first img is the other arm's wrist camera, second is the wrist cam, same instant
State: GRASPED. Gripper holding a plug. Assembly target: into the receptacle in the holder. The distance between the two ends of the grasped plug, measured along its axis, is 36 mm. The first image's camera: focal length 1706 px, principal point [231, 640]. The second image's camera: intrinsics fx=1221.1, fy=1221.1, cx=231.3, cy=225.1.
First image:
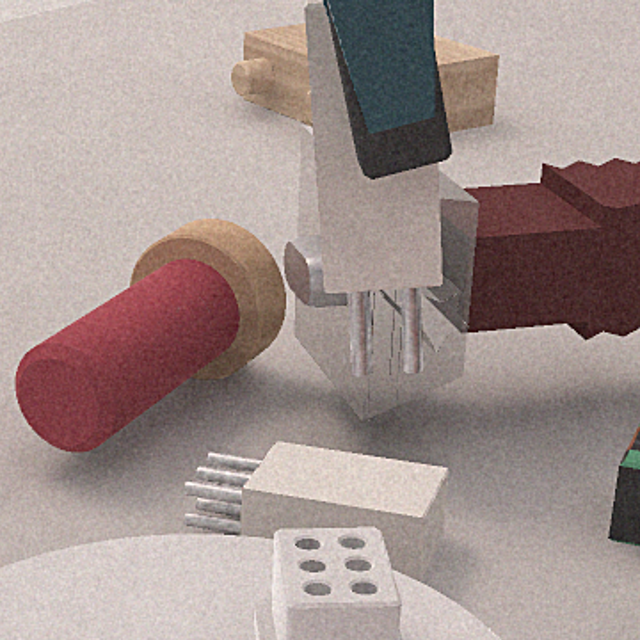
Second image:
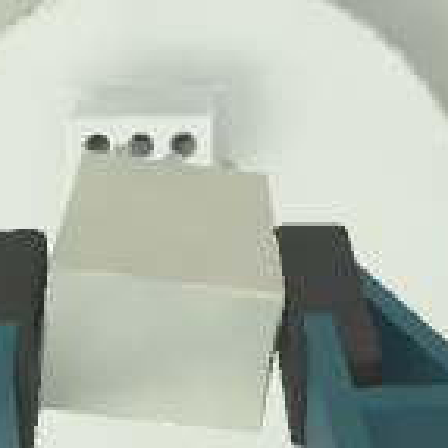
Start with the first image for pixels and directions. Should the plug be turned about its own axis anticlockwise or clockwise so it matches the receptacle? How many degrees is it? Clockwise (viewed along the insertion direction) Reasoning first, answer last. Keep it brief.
Across its tip, its midline runs from [356, 354] to [420, 350]
Matched to the receptacle, that would run from [356, 355] to [419, 348]
So it's rolled about 8° clockwise
So: 8 degrees anticlockwise

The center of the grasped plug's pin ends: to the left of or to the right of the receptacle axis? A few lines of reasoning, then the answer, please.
Tip at [388, 352], receptacle at [335, 563]
Gap along the axis ≈ 26.4 mm
Pushed straight in, it lands at [373, 577]
Its miss has a component of 38.2 px to the right
Scale that way ≈ 9.07 px/mm
Offset = 38.2 / 9.07 = 4.2 mm
So: right

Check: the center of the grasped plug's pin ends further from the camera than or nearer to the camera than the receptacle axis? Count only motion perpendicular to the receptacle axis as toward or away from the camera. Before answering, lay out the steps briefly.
The first image: tip at [388, 352], receptacle at [335, 563]
The second image: tip at [170, 185], receptacle at [141, 166]
Let g be the gap along the axis, d the offset away from the first image's camera, and s the offset to the right in the first image
s ≈ 4.2 mm
In the first image it looks 21.7 mm out along the axis: 0.87 g + 0.49 d - 0.01 s = 21.7
In the second image it looks 2.9 mm across the axis (right is positive): -1.0 d + 0.09 s = 2.9
Solving: g = 26.4 mm, d = -2.5 mm
So: nearer

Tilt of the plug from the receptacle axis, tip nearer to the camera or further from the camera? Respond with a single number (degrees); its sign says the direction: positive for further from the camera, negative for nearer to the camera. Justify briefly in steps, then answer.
If it were straight, the plug would be seen about 68° from end-on
It's seen about 69° from end-on
Its tail end leans 69 - 68 = 1° further from the camera, so its tip points nearer to the camera
So: -1

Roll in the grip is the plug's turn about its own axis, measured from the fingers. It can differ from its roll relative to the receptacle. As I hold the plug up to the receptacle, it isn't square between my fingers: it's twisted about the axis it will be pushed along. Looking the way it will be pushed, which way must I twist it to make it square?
Counterclockwise

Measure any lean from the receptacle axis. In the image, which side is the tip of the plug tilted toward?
Right

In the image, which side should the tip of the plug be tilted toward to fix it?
Left
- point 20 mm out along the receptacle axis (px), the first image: [344, 398]
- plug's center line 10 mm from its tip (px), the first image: [383, 256]
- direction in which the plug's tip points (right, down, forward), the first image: [0.10, 0.86, 0.50]
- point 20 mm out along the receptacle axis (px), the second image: [139, 208]
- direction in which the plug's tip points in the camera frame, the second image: [-0.02, -0.36, 0.93]
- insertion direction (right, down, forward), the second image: [-0.06, -0.26, 0.96]
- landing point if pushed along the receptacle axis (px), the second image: [167, 135]
